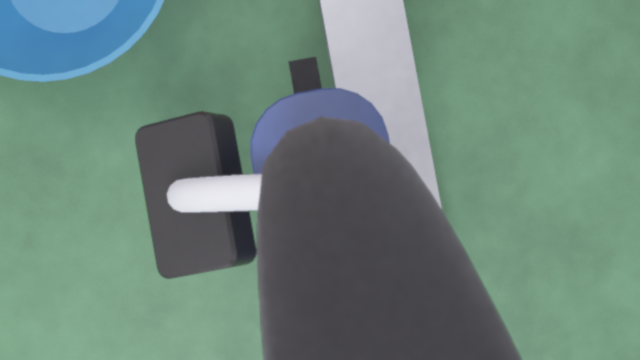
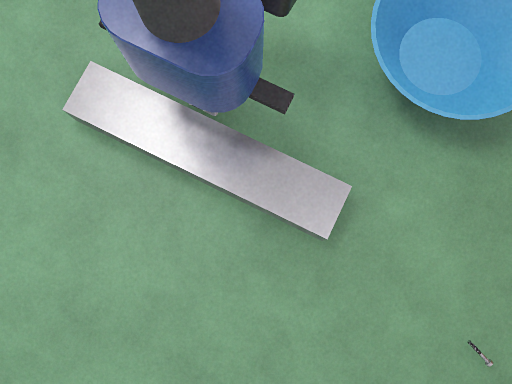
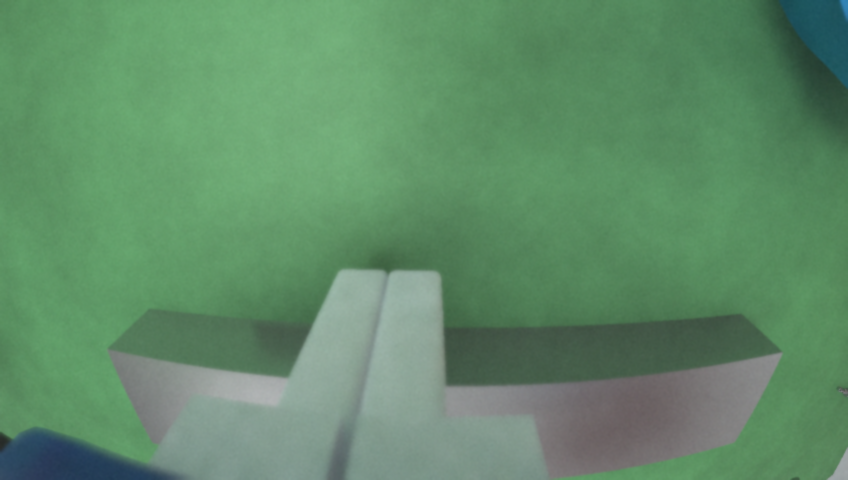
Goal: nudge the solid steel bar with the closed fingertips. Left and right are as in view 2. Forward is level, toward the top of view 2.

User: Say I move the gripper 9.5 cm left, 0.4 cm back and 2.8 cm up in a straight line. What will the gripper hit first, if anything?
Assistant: The solid steel bar
